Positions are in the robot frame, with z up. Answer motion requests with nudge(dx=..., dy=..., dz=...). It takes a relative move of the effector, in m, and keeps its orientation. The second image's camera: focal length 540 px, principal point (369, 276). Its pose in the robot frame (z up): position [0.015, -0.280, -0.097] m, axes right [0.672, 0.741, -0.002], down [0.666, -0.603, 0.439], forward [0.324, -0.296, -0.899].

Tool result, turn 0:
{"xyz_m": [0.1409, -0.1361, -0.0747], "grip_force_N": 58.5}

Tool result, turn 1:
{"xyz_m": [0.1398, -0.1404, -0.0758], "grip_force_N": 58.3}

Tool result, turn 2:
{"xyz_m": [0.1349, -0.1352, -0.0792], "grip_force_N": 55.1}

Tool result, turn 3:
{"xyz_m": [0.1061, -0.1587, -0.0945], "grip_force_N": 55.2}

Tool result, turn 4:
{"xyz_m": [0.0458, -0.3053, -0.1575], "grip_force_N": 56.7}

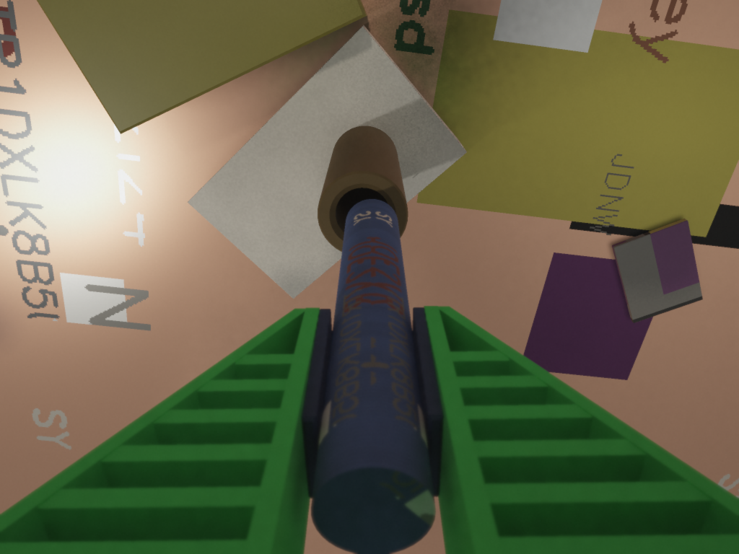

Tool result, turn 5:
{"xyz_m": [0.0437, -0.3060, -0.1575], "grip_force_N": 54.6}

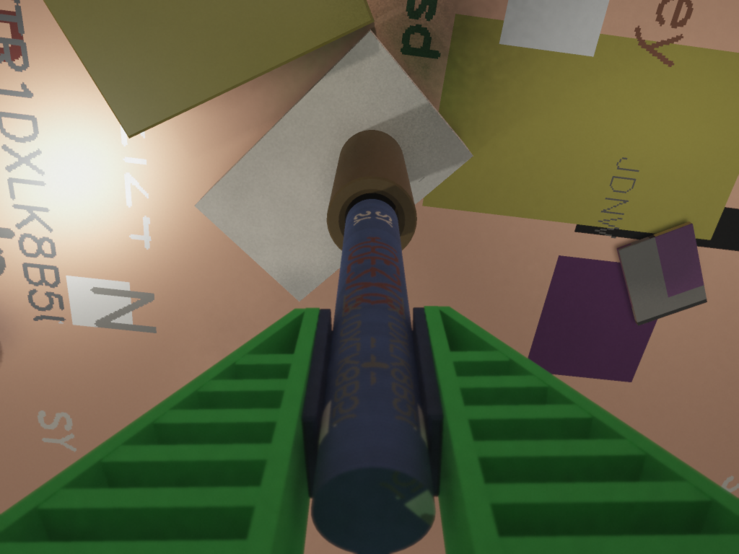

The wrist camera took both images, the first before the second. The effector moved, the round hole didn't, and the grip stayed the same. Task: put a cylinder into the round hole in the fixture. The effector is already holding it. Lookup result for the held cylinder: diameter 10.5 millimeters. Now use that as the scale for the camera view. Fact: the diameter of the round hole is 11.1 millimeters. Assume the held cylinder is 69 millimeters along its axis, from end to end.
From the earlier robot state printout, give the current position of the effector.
[0.0437, -0.3060, -0.1575]
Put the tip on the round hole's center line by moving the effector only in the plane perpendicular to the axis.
nudge(dx=0.0000, dy=0.0000, dz=0.0000)
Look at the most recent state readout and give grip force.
54.6 N
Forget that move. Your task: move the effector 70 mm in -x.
nudge(dx=-0.0700, dy=0.0000, dz=0.0000)
